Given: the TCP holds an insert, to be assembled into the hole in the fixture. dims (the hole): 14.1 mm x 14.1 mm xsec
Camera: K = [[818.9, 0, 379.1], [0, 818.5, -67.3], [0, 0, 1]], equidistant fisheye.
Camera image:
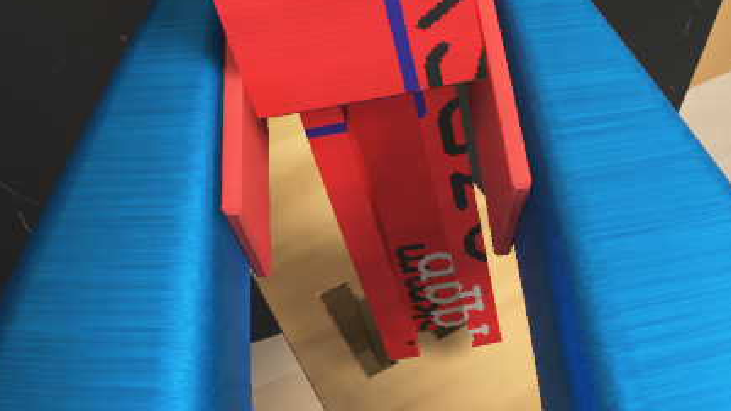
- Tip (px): (441, 311)
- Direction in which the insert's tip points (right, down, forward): [0.20, 0.86, 0.48]
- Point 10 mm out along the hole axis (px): (380, 273)
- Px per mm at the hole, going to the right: 7.7
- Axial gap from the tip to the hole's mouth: 2 mm
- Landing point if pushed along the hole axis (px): (442, 318)
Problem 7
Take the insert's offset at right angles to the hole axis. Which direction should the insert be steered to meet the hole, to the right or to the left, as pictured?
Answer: It should be steered to the left.
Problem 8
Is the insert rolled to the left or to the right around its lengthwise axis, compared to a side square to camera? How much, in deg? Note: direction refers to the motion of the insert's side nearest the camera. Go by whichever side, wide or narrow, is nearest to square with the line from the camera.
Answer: 6° left
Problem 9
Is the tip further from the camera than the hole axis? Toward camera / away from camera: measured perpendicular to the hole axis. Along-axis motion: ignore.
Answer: No
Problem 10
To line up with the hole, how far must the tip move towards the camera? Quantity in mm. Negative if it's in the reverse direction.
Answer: -3
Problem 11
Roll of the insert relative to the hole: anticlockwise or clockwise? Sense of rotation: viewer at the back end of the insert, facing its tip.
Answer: Clockwise
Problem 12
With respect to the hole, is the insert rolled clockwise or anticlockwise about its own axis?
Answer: Clockwise
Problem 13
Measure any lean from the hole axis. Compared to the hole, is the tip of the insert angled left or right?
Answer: Right.
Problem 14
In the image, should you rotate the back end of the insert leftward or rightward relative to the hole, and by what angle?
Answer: Rightward, 3°
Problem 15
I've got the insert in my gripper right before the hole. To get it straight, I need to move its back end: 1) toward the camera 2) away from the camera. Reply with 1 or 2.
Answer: 1
